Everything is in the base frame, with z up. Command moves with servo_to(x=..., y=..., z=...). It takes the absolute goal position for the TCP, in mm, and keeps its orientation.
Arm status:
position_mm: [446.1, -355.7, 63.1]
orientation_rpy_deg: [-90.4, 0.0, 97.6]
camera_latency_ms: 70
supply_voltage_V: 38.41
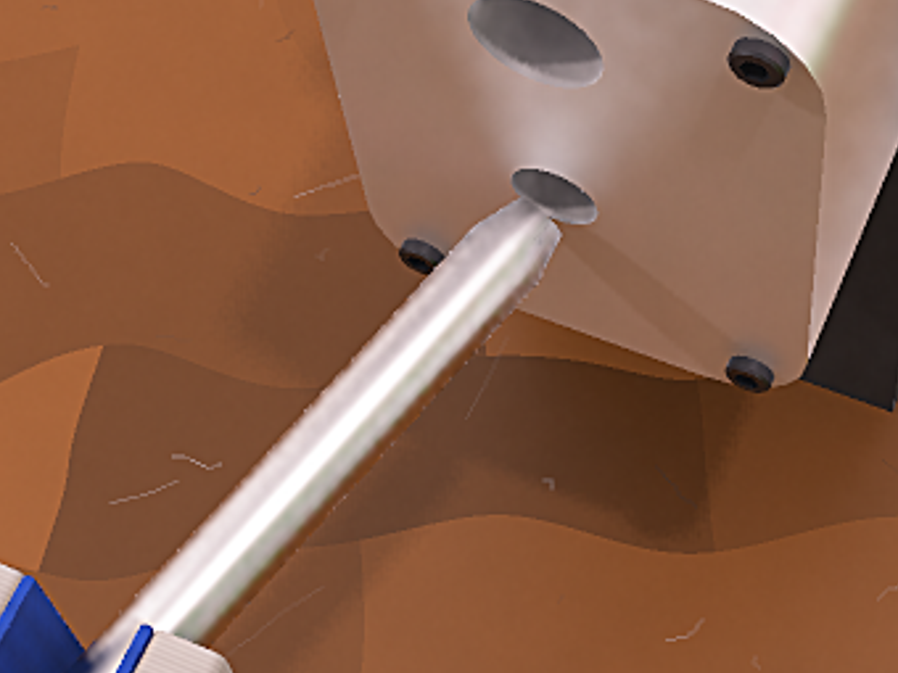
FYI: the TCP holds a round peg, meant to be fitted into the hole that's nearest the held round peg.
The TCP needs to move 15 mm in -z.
servo_to(x=446.1, y=-355.7, z=48.1)
